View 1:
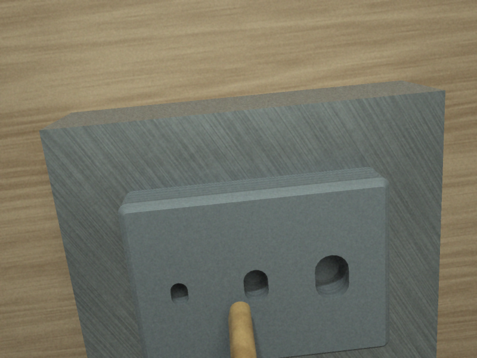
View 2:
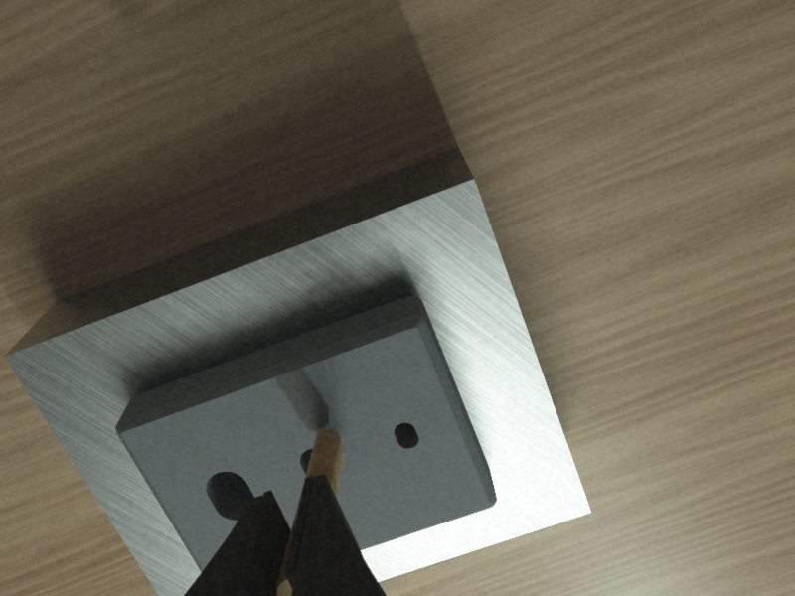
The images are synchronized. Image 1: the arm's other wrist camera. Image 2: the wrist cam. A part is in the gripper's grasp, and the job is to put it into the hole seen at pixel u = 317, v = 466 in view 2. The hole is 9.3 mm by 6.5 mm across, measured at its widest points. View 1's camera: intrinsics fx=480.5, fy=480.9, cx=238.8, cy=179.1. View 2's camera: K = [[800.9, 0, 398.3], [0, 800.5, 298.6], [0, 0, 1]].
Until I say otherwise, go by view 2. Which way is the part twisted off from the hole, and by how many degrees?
Clockwise, 14°
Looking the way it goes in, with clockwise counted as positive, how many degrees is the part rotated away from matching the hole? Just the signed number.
+14
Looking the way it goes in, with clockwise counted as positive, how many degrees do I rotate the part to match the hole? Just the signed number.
-14
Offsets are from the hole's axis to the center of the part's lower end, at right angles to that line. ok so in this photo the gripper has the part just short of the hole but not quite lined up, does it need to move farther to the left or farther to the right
farther to the left
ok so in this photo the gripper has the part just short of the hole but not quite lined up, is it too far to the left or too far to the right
too far to the right
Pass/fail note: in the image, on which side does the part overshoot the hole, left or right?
Right
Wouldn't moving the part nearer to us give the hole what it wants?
No
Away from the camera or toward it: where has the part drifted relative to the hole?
Toward it
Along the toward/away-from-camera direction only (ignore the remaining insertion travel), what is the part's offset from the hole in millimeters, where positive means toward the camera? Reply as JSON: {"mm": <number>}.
{"mm": 7.4}
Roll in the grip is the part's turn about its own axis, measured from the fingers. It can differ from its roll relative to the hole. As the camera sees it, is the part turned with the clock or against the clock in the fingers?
with
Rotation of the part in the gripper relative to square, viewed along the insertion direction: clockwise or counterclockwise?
Clockwise
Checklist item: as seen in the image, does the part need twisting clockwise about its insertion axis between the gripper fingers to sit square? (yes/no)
No
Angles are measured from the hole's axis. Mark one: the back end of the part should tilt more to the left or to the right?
right
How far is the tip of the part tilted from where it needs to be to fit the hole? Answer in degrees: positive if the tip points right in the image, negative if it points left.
+4°
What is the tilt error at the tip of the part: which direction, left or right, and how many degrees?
Right, 4°
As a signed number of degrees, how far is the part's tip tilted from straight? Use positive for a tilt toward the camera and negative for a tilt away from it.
-7°
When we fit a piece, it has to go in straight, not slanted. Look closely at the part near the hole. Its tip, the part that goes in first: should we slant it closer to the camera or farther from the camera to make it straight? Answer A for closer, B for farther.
A
